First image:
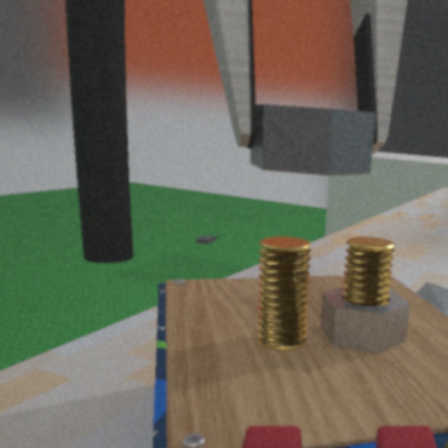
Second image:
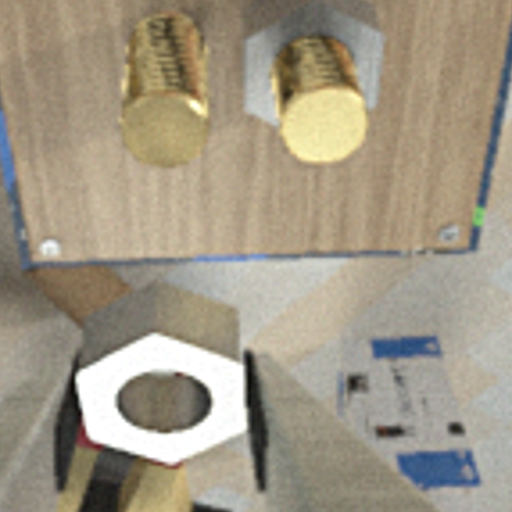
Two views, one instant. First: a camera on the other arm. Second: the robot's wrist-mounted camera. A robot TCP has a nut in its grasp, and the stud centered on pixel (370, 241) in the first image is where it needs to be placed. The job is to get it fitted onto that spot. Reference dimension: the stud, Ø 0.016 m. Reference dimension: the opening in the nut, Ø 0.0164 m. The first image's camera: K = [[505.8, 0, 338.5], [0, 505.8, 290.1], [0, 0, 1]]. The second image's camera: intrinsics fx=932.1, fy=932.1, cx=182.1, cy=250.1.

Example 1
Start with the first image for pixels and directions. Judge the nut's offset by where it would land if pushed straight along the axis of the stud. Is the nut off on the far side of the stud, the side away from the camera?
No
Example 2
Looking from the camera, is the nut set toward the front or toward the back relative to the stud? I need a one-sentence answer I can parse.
It is set toward the front.
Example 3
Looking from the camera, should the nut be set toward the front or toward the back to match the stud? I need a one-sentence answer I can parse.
It should be set toward the back.
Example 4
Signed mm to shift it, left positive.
-18 mm
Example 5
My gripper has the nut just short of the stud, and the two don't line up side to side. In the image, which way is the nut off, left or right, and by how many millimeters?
Left, 18 mm
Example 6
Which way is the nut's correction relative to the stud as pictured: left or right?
Right
